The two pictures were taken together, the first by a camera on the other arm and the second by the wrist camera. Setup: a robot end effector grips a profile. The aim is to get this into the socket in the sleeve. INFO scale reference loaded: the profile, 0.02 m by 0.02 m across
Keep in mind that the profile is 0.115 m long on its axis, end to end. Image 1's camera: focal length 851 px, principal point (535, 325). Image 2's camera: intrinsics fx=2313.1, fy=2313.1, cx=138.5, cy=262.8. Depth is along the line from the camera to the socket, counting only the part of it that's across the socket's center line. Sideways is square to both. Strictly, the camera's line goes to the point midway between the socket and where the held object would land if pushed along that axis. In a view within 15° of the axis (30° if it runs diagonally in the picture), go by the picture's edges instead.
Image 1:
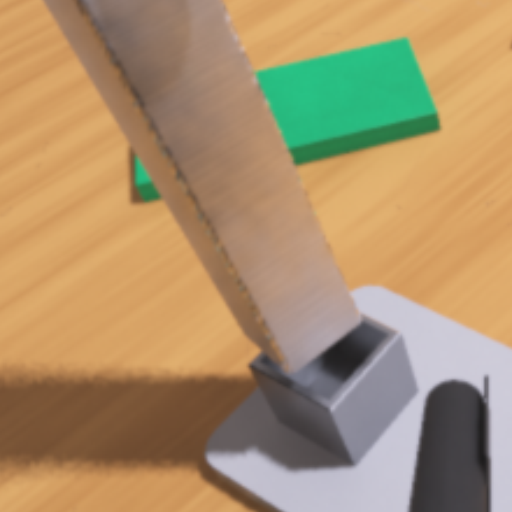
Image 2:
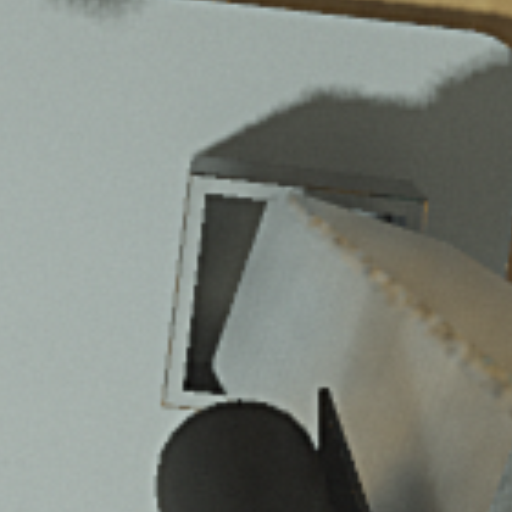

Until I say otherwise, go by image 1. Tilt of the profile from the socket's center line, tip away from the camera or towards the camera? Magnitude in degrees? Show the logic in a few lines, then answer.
If it were straight, the profile would be seen about 43° from end-on
It's seen about 47° from end-on
Its tail end leans 47 - 43 = 4° away from the camera, so its tip points towards the camera
Answer: towards, 4 degrees
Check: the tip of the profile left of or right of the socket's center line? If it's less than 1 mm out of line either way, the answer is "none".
left
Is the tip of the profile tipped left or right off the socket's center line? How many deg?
right, 3 degrees
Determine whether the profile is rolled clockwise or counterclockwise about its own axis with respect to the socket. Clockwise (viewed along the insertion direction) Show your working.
Across its tip, its midline runs from (265, 353) to (338, 299)
Matched to the socket, that would run from (271, 357) to (332, 296)
So it's rolled about 12° clockwise
Answer: clockwise
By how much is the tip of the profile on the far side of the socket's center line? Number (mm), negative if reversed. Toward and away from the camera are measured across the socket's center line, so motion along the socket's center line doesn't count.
3.0
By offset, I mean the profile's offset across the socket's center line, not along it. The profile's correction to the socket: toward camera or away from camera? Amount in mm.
Toward camera, 3.0 mm.
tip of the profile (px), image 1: (302, 326)
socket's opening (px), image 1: (324, 347)
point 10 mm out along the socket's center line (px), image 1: (313, 319)
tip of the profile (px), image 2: (335, 310)
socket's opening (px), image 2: (293, 304)
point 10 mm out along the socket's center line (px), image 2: (296, 317)
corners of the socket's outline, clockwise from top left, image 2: (205, 192), (407, 216), (381, 414), (182, 390)
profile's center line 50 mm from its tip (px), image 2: (422, 404)
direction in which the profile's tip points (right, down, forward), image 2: [-0.05, -0.13, 0.99]
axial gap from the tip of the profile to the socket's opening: 6.2 mm
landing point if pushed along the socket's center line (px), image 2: (332, 302)
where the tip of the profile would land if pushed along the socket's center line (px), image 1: (309, 343)
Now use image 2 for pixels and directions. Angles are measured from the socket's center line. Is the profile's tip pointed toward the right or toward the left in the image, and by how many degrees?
Toward the left, 5°
